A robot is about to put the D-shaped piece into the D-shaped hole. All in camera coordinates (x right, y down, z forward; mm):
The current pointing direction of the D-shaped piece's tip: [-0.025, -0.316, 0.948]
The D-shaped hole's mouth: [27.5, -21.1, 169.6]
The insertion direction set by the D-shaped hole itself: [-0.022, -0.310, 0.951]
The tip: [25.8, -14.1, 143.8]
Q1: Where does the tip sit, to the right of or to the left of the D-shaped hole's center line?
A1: Left
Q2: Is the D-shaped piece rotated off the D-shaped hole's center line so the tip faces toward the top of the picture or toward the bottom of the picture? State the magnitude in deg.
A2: 0°
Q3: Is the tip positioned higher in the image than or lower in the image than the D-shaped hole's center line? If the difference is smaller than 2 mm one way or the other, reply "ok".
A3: ok
